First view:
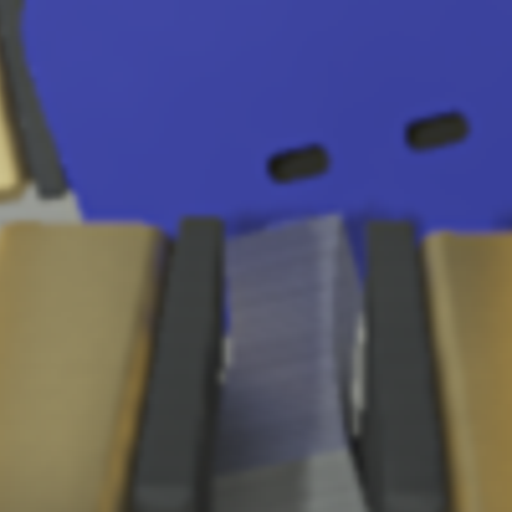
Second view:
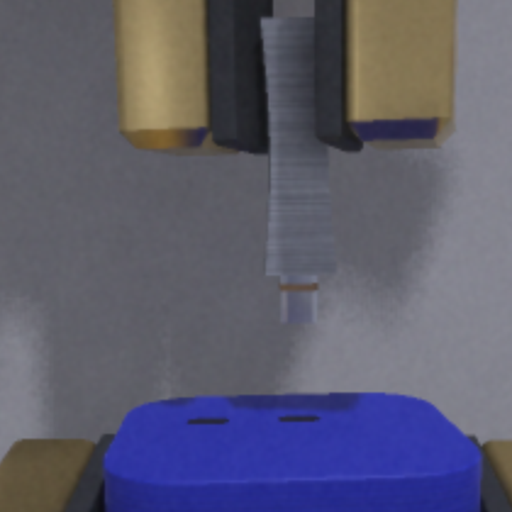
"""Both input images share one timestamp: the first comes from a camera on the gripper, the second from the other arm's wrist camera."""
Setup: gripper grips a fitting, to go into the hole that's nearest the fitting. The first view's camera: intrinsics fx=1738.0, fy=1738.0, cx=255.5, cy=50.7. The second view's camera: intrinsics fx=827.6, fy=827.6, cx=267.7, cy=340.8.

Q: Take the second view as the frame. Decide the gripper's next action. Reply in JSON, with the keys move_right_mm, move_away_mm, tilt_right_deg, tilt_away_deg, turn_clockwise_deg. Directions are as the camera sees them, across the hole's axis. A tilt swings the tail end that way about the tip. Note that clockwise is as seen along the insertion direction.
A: {"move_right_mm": -0.1, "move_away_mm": 0.1, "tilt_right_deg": 0, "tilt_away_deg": 0, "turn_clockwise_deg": 0}
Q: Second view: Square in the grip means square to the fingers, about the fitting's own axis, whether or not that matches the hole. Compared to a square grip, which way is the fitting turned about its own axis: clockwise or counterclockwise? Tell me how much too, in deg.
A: counterclockwise, 16°
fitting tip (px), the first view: (294, 232)
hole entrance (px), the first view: (298, 164)
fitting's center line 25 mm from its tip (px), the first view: (289, 463)
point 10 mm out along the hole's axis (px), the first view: (297, 230)
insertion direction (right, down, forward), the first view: [0.03, -0.35, 0.94]
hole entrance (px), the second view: (299, 418)
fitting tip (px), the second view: (299, 322)
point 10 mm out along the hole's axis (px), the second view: (298, 325)
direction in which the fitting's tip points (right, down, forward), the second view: [0.02, 0.99, 0.16]
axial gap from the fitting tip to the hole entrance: 10.3 mm
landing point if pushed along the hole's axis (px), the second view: (300, 419)
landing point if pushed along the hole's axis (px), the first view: (296, 163)
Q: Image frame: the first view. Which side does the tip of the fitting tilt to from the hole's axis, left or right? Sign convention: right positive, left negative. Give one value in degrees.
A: 0
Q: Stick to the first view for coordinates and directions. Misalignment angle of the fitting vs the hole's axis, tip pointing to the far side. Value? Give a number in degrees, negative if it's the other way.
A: 0
